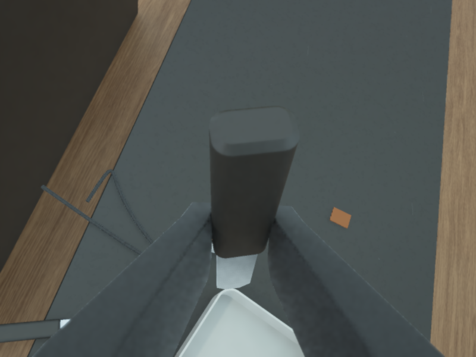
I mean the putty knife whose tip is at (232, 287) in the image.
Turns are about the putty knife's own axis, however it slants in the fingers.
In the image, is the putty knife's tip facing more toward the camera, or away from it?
Away
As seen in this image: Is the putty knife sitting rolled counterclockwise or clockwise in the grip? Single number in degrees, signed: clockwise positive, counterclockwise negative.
-11
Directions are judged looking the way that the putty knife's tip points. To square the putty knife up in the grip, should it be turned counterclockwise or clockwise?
Clockwise
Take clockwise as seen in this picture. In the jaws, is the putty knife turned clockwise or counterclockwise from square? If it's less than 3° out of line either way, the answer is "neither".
Counterclockwise
